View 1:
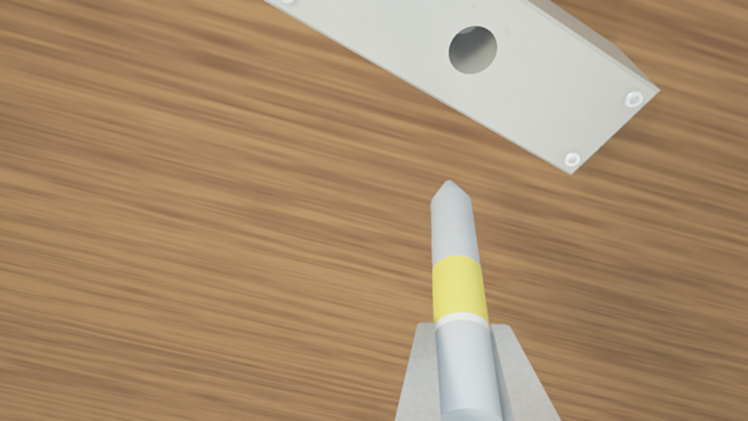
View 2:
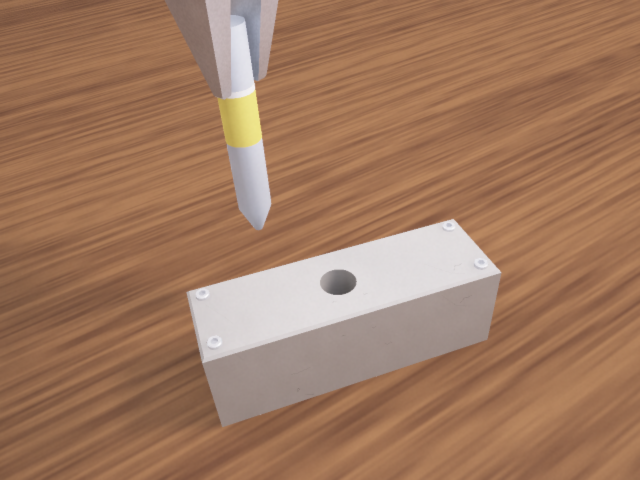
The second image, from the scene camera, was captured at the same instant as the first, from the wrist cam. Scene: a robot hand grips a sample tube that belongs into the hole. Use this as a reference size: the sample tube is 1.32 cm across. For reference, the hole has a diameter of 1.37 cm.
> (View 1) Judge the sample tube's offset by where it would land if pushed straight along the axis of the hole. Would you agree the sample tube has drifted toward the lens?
No
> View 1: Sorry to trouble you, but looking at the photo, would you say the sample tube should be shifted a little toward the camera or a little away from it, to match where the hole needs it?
toward
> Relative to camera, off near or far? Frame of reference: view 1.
Far
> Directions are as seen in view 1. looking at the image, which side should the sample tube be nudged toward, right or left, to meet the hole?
right
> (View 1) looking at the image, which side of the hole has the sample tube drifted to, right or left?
left
